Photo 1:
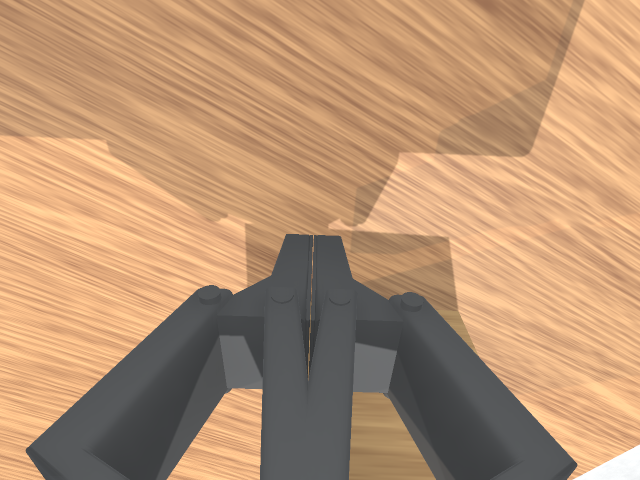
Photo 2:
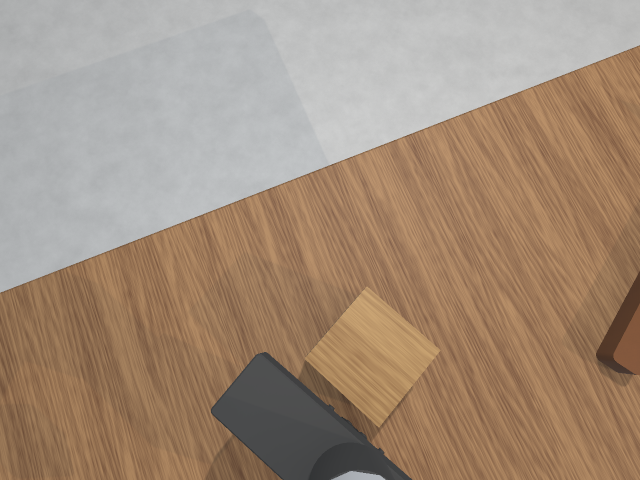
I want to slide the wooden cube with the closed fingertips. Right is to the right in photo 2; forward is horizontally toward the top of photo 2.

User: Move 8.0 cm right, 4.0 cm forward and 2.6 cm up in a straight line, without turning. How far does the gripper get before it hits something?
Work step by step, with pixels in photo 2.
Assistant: Path of the gripper's tip: (340, 436) to (458, 383)
Height above the table: 1.4 cm to 4.1 cm
After 1.3 cm, a finger hits the wooden cube at (369, 416).
Answer: About 1.3 cm
